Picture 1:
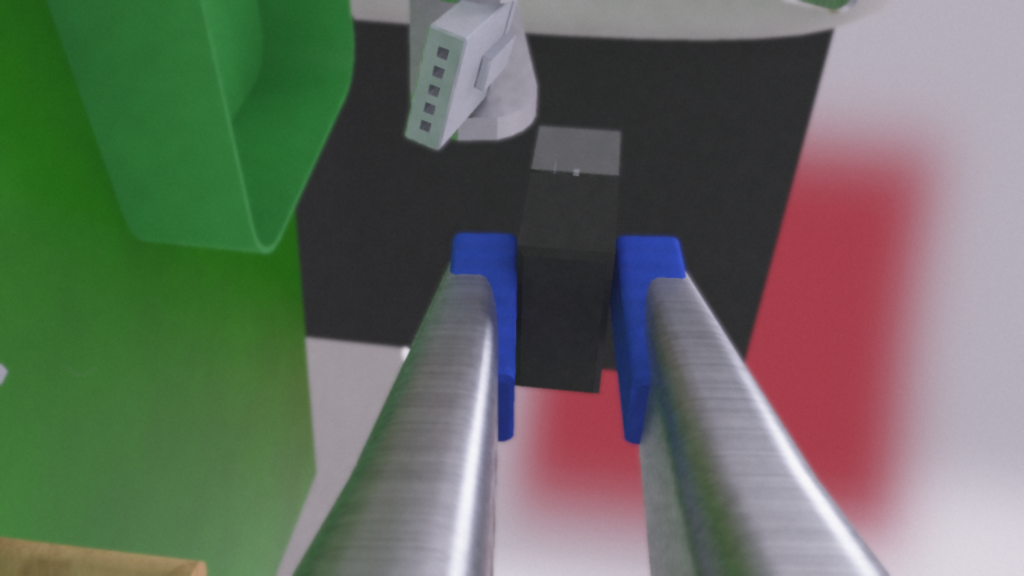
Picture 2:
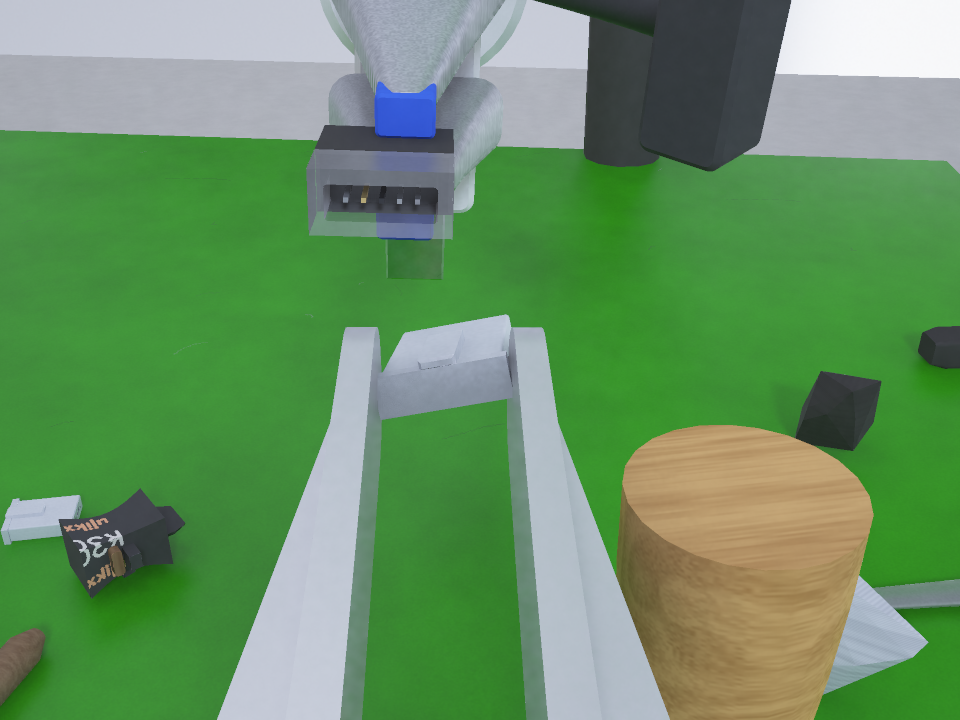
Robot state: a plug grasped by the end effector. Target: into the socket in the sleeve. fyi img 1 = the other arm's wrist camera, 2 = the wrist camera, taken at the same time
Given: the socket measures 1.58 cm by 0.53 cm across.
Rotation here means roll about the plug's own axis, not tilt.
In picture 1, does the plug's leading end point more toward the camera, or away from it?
toward
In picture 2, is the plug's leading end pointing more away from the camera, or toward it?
away
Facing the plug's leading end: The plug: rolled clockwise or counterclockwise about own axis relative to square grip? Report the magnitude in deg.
clockwise, 12°
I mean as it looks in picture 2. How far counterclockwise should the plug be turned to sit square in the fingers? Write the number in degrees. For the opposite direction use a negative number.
-12
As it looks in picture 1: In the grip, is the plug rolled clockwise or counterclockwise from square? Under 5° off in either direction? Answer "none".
clockwise
